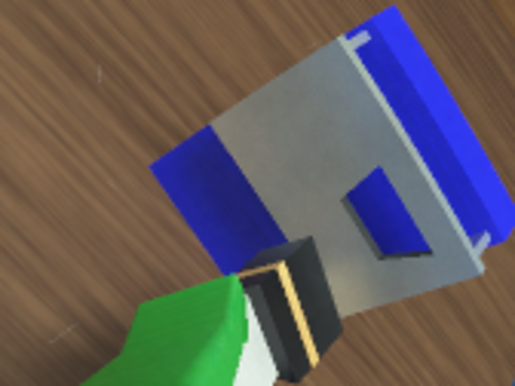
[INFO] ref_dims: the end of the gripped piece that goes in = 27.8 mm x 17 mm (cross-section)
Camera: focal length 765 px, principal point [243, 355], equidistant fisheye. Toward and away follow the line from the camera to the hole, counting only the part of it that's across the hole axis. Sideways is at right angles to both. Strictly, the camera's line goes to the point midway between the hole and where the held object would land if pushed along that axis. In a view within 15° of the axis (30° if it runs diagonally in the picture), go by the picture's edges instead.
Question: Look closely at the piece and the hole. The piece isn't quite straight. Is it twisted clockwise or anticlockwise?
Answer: clockwise
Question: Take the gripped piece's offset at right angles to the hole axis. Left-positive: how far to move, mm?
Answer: -4 mm
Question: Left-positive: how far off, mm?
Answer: 4 mm
